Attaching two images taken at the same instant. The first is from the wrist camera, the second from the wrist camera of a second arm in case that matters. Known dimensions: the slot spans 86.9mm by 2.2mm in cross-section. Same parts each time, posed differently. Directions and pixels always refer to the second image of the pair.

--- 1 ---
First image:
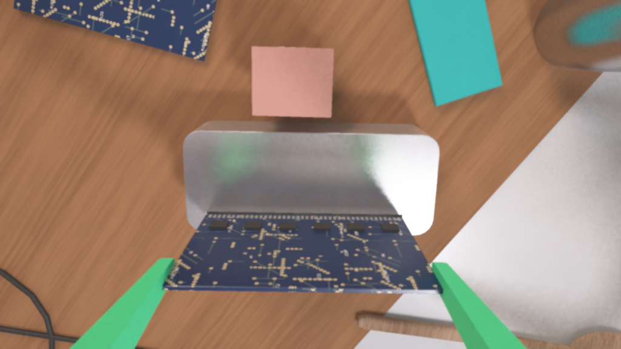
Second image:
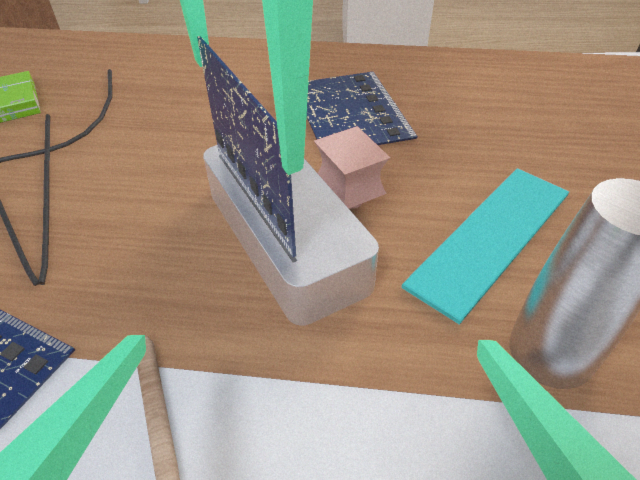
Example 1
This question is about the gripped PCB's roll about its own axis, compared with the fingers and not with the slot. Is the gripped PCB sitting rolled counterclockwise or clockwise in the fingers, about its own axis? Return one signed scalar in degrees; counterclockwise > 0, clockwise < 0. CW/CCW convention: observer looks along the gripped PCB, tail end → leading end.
0

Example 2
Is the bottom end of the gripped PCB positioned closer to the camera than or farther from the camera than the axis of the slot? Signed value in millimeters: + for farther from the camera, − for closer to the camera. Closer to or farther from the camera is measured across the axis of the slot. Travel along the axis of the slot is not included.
0

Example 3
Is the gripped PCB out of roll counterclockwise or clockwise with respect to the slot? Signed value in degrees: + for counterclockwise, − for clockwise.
0

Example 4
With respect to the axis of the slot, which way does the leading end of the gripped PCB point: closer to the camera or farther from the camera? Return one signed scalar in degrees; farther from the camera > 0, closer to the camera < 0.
0

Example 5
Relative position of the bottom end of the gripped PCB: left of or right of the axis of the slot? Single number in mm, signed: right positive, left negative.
0

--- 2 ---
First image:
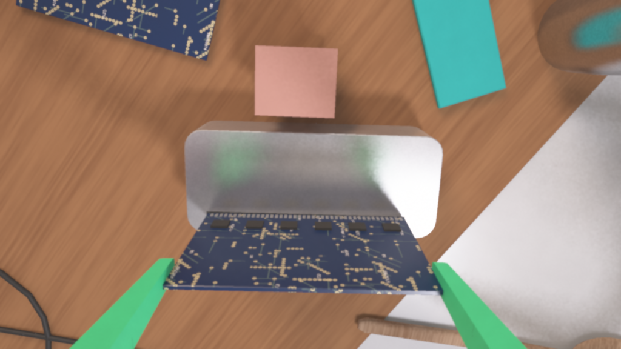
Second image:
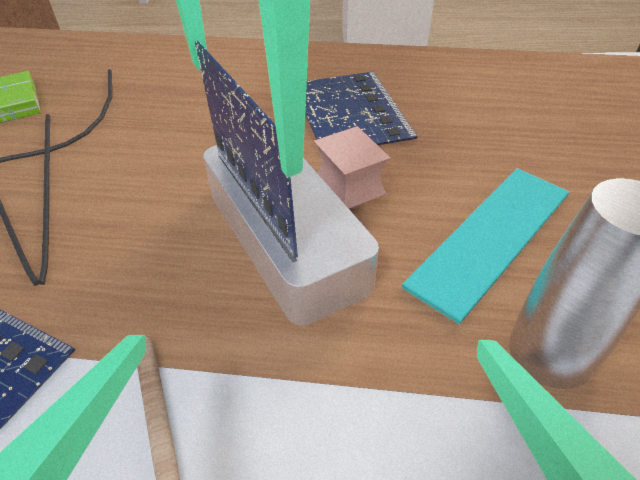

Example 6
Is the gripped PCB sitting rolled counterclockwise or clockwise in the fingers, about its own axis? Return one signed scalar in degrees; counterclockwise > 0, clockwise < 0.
0

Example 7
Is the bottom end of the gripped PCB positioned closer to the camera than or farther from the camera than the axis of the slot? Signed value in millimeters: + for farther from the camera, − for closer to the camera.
0

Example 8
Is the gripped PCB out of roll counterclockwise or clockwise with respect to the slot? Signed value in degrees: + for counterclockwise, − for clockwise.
1

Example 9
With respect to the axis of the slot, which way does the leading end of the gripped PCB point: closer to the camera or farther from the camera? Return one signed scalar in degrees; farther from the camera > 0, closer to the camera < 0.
0

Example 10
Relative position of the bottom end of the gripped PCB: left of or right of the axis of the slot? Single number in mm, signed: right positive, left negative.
0

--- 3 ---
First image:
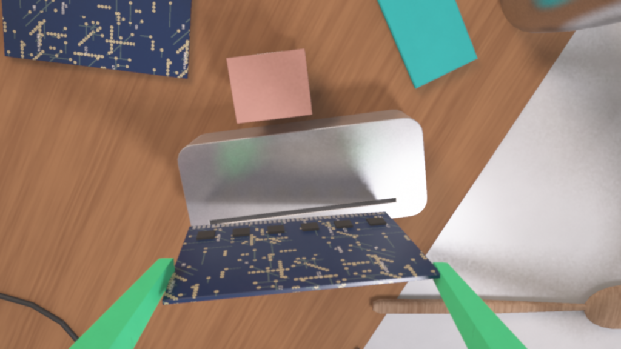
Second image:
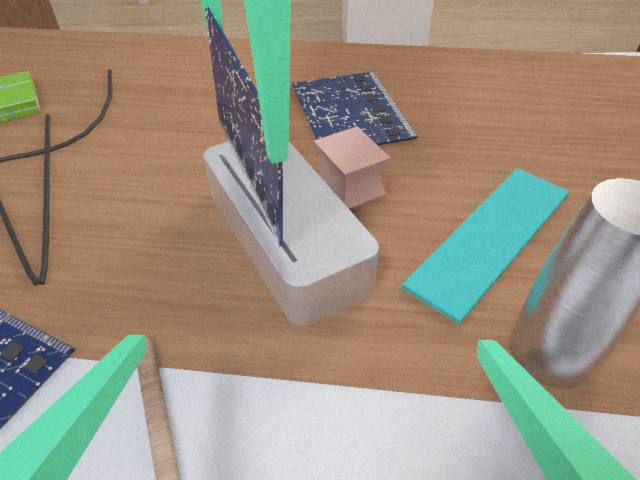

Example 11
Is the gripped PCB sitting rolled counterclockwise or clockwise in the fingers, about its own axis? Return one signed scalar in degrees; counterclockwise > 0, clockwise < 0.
3

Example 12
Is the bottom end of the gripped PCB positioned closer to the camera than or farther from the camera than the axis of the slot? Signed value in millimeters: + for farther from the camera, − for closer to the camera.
5

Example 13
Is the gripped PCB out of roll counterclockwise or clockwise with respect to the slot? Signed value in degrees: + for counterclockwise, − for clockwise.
-5

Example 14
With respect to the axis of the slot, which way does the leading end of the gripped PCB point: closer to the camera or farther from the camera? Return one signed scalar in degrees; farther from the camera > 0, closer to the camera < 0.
6

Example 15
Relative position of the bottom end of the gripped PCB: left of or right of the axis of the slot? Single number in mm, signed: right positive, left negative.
-1
